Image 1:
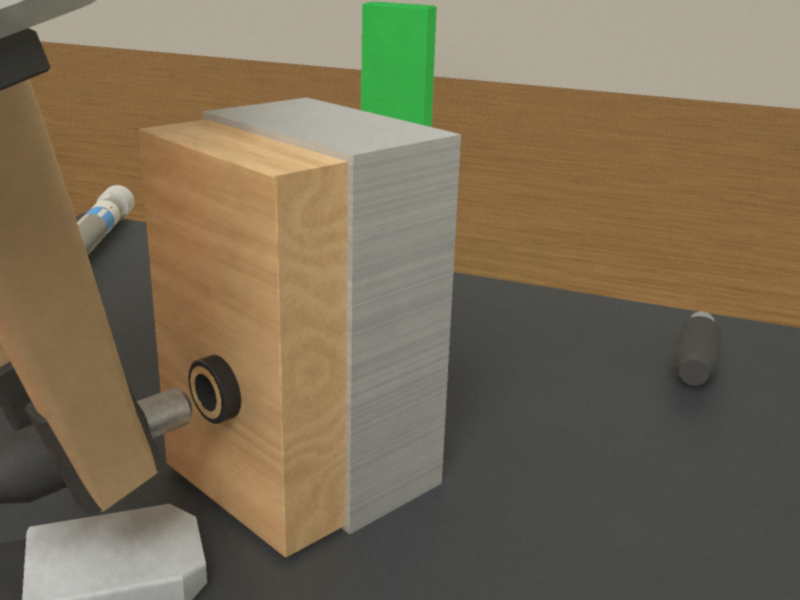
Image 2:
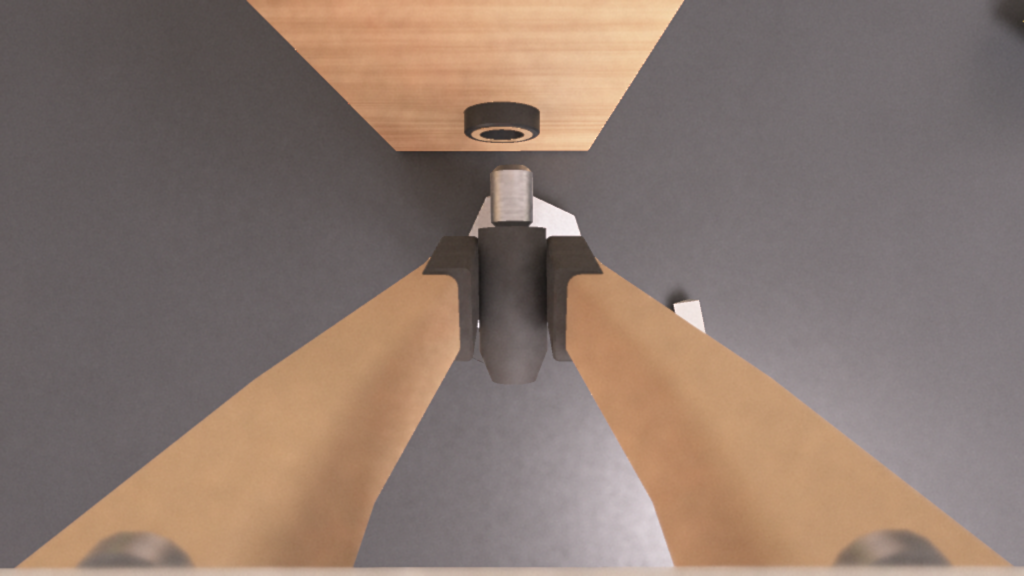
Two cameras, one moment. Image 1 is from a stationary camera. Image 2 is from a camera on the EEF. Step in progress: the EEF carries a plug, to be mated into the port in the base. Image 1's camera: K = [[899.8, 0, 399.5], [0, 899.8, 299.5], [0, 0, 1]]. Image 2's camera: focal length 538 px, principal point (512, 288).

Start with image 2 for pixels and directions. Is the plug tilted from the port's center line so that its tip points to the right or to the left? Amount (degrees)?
1° left
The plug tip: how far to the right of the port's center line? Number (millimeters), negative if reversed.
2.1
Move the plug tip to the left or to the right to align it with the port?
Left
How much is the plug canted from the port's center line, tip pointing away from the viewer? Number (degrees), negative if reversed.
0
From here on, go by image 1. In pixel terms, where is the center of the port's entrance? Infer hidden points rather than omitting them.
(205, 392)
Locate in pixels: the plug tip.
(184, 404)
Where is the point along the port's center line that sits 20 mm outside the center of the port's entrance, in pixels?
(134, 418)
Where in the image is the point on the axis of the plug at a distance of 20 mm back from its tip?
(110, 433)
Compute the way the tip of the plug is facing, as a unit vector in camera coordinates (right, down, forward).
[0.71, -0.26, 0.65]
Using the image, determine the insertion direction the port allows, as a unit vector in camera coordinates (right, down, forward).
[0.72, -0.25, 0.65]
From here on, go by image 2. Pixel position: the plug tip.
(511, 167)
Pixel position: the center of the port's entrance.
(502, 134)
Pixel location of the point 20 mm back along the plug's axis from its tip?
(512, 254)
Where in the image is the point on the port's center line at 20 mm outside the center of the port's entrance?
(502, 222)
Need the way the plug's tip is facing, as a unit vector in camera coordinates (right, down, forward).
[-0.01, -1.00, -0.04]
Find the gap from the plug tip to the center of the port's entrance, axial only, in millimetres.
7.3
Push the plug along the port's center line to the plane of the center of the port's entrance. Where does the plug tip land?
(511, 134)
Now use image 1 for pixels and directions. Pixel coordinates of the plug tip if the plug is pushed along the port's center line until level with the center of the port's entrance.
(210, 395)
